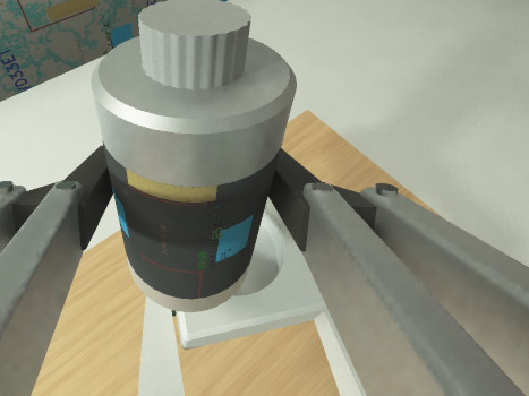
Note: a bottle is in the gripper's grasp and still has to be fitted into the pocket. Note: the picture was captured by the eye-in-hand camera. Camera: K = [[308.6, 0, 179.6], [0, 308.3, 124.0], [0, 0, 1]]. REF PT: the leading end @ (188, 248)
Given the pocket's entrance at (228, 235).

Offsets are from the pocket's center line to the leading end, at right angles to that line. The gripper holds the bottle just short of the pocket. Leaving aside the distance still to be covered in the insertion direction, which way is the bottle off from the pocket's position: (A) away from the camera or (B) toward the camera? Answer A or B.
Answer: B
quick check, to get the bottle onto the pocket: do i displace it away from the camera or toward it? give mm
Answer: away from the camera, 24.8 mm
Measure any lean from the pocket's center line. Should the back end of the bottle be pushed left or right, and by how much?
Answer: Right, 3°
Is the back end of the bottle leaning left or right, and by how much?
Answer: Left, 3°
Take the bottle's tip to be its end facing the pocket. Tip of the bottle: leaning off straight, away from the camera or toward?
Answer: Toward
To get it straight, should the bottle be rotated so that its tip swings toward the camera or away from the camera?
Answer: Away from the camera
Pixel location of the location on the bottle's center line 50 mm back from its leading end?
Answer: (190, 163)
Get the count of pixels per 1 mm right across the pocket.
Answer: 1.9
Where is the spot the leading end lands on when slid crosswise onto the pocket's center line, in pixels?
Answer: (236, 207)
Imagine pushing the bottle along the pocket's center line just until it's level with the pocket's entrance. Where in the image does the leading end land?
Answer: (186, 273)
